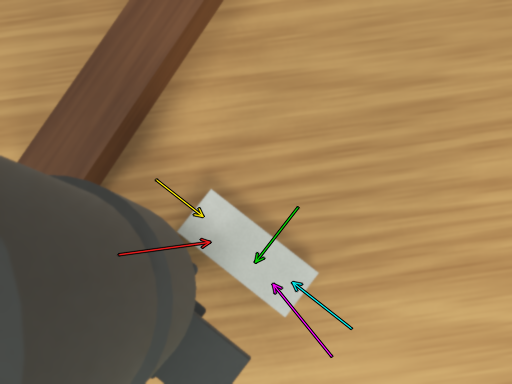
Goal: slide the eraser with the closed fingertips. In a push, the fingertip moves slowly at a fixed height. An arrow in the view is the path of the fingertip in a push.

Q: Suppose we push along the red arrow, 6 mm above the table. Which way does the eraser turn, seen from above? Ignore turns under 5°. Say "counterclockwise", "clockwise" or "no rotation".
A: clockwise
